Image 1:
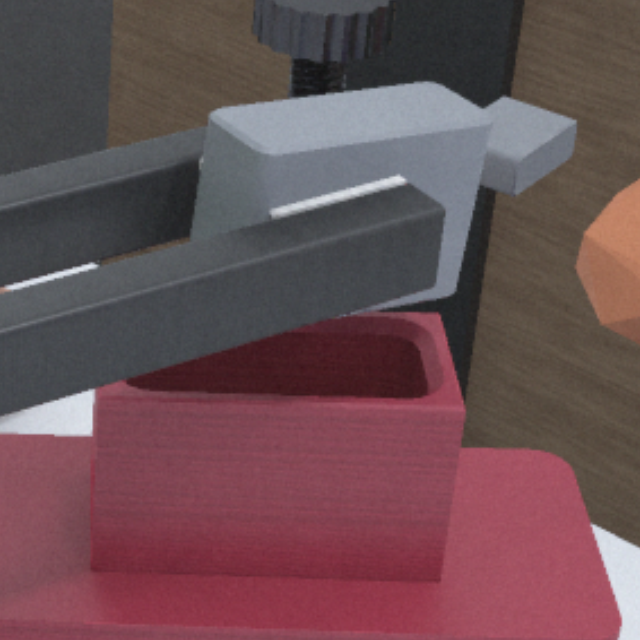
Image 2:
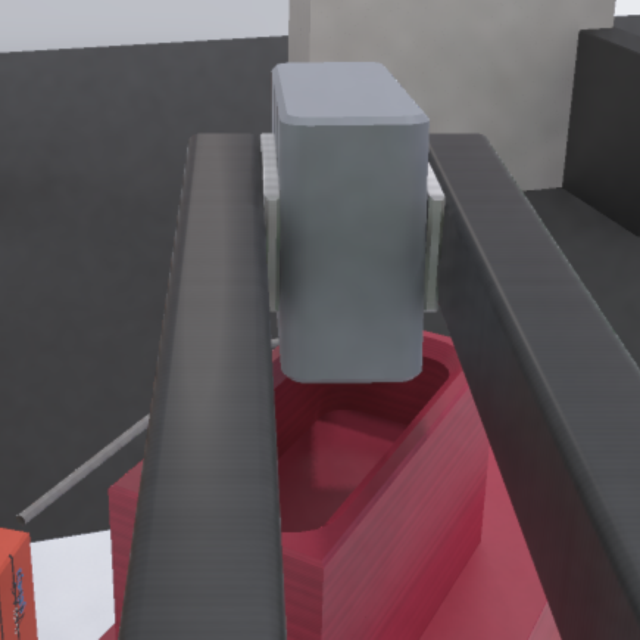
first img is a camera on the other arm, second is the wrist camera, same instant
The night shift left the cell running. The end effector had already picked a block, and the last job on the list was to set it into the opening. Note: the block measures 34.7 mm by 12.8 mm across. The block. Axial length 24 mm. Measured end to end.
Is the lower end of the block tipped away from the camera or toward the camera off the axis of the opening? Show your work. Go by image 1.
If it were straight, the block would be seen about 59° from end-on
It's seen about 64° from end-on
Its upper end leans 64 - 59 = 5° away from the camera, so its lower end points toward the camera
So: Toward
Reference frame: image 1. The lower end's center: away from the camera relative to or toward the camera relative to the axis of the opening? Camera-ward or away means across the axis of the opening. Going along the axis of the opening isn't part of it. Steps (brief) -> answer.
Image 1: lower end at (319, 294), opening at (274, 353)
Image 2: lower end at (338, 317), opening at (323, 409)
Let g be the gap along the axis, d the offset away from image 1's camera, and s the offset to the right in image 1
s ≈ 4.8 mm
In image 1 it looks 7.7 mm out along the axis: 0.84 g + 0.53 d - 0.01 s = 7.7
In image 2 it looks 1.2 mm across the axis (right is positive): -0.83 d + 0.55 s = 1.2
Solving: g = 8.1 mm, d = 1.7 mm
So: Away
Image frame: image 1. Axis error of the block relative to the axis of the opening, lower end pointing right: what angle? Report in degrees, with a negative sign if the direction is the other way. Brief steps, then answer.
Lower end at (319, 294)
20 mm back along its center line: (348, 145)
If it were straight, that would be at (334, 149)
The difference has a component of 12.8 px right
At about 8.57 px/mm, that's 12.8 / 8.57 = 1.5 mm
Its upper end leans asin(1.5 / 20) = 4° that way, so its lower end points left
So: -4
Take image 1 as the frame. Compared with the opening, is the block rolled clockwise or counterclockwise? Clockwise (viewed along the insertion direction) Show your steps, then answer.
Across its lower end, its midline runs from (206, 314) to (426, 274)
Matched to the opening, that would run from (184, 280) to (455, 308)
So it's rolled about 31° counterclockwise
So: Counterclockwise
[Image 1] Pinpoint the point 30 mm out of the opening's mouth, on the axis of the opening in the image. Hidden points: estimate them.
(294, 137)
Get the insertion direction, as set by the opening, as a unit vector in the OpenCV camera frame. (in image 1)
[-0.01, 0.86, 0.51]
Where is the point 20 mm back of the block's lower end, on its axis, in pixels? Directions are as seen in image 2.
(340, 127)
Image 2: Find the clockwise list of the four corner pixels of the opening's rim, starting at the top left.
(158, 477), (336, 320), (460, 352), (306, 530)
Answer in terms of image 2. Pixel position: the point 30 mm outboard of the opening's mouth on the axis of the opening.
(332, 127)
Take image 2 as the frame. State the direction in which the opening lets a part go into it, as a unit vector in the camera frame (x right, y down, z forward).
[0.00, 0.93, 0.37]
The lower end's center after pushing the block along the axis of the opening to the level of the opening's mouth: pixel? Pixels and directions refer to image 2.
(335, 385)
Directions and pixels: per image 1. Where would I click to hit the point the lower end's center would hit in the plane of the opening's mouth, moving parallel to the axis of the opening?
(314, 349)
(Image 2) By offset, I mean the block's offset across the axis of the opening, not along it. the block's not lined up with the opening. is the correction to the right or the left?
to the left
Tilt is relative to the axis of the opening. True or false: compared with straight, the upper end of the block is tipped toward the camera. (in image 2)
False
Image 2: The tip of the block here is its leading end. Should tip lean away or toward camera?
away
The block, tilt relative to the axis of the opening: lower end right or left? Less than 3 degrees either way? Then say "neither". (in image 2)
neither
